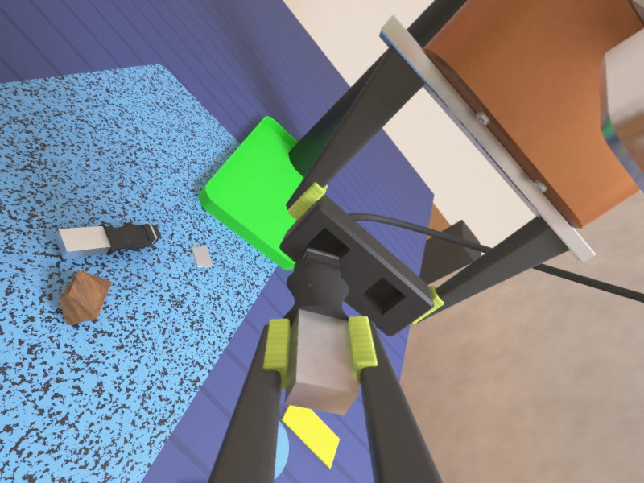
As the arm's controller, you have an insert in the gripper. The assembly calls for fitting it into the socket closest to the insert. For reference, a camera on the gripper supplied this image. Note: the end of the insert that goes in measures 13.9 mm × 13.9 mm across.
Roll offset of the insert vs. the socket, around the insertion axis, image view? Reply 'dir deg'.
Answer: ccw 20.8
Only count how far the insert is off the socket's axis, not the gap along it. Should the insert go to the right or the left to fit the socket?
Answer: It should go to the right.
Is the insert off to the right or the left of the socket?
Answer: It's off to the left.
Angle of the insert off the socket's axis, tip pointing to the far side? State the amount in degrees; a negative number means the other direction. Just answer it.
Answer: -4.1
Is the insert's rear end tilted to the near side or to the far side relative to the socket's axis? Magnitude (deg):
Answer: 4.1° to the far side
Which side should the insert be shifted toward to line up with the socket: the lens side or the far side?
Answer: the lens side
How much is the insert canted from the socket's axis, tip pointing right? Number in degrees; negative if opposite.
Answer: -9.2
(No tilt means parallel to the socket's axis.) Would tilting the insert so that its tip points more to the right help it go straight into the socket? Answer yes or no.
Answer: yes
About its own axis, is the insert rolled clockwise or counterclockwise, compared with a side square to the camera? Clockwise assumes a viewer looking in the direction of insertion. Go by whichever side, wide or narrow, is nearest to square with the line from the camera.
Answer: clockwise
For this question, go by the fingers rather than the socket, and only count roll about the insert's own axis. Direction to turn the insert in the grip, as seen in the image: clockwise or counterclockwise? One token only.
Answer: counterclockwise
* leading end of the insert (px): (317, 258)
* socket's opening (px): (326, 249)
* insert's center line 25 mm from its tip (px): (318, 295)
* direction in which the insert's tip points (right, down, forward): [-0.02, -0.54, 0.84]
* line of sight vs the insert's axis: 34.5°
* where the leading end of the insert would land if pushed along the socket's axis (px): (317, 257)
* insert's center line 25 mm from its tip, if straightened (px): (308, 290)
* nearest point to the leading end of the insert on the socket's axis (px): (325, 250)
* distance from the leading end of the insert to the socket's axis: 5.5 mm
